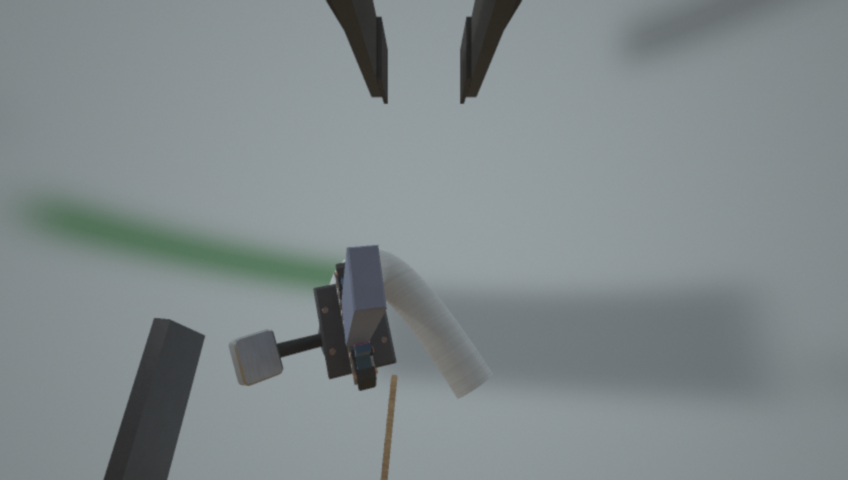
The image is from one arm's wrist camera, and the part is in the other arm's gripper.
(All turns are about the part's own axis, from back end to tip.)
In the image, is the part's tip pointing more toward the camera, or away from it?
Toward
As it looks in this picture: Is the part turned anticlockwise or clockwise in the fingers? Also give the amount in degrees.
5° clockwise
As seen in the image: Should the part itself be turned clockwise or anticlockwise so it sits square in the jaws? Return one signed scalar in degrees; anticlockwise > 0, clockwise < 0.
5
